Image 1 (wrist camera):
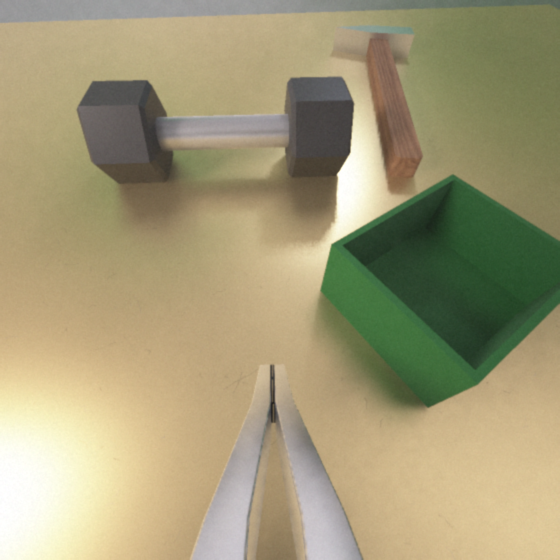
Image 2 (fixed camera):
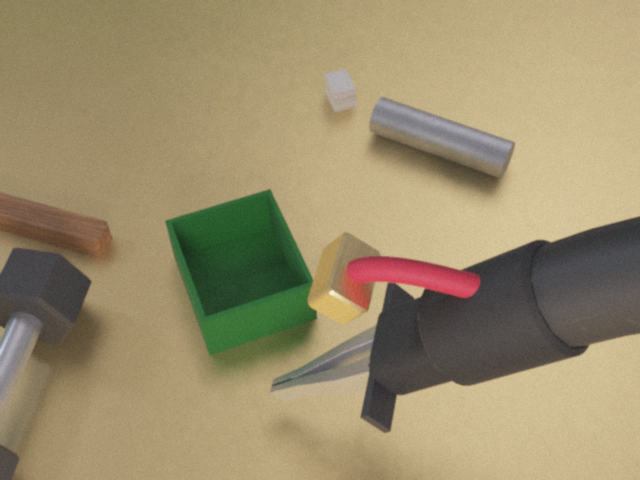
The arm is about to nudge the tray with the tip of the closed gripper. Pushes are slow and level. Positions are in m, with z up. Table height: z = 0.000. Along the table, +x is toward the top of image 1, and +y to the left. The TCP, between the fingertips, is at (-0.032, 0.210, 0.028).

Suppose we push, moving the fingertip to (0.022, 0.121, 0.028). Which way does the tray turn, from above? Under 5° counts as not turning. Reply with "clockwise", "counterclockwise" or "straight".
straight

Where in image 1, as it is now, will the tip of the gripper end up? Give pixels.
(434, 281)

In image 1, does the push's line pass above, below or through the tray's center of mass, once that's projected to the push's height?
Through it

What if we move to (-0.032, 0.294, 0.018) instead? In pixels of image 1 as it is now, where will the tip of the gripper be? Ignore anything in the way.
(95, 385)

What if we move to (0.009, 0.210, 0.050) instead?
(273, 278)

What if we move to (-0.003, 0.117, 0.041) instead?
(469, 310)

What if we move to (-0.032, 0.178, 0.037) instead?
(346, 374)
